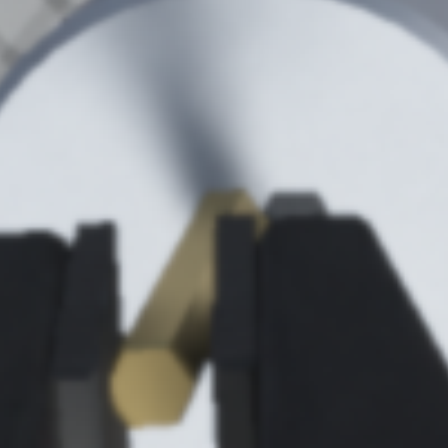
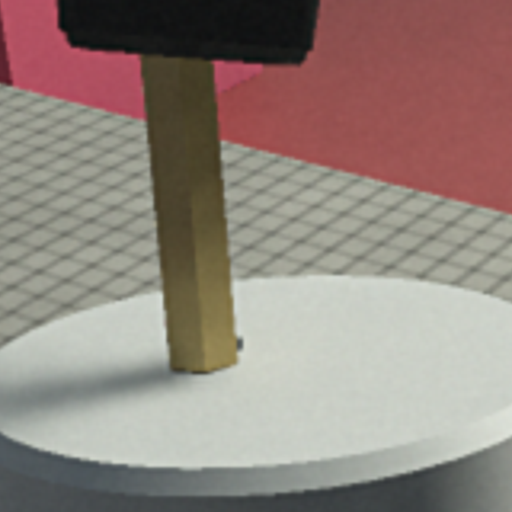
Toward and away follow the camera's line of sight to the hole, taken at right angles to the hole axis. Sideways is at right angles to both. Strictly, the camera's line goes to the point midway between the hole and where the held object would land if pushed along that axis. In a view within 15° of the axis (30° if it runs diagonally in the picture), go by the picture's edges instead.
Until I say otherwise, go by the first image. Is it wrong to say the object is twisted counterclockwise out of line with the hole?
No
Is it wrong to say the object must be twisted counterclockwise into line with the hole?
Yes
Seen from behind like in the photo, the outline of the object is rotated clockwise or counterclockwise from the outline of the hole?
counterclockwise
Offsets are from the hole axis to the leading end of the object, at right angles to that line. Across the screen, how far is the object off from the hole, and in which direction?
4.3 mm to the left
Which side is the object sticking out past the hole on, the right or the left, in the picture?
left
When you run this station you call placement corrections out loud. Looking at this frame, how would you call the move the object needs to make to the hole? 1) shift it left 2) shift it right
2
